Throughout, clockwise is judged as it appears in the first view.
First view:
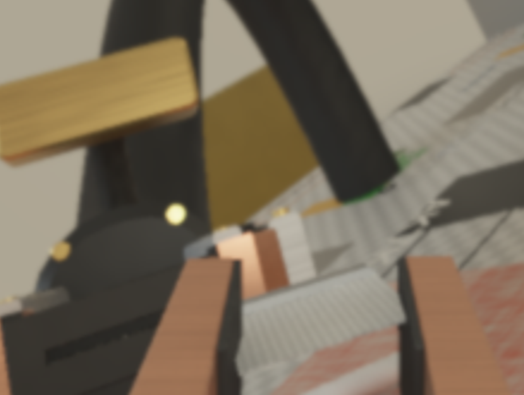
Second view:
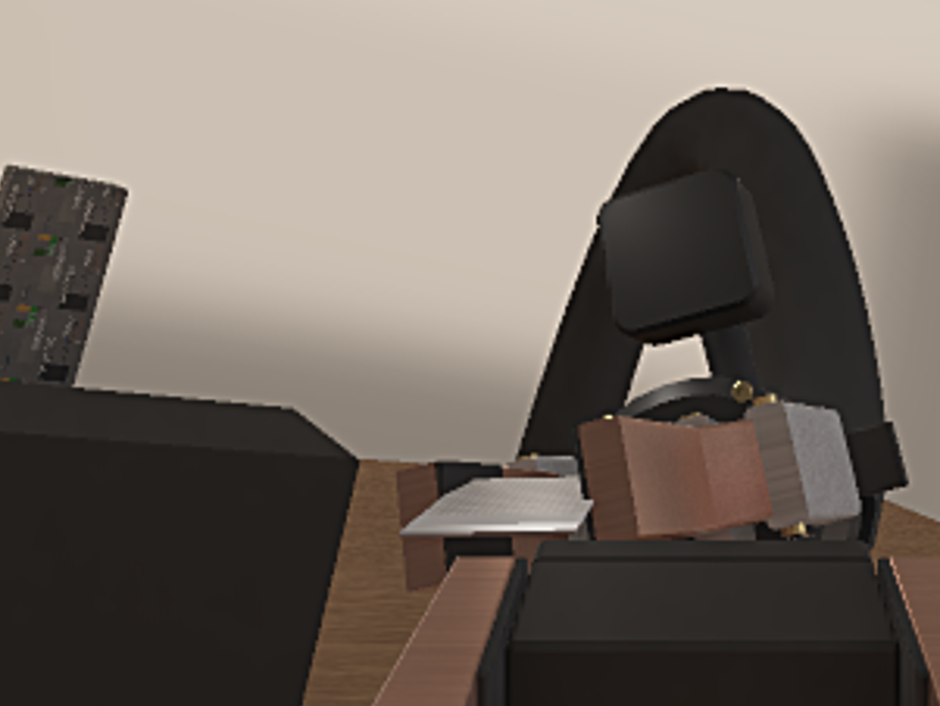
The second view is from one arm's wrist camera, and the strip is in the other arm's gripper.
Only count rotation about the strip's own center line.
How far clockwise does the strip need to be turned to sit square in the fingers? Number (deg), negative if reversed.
+14
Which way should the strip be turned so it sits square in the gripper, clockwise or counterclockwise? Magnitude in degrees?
Clockwise, 14°
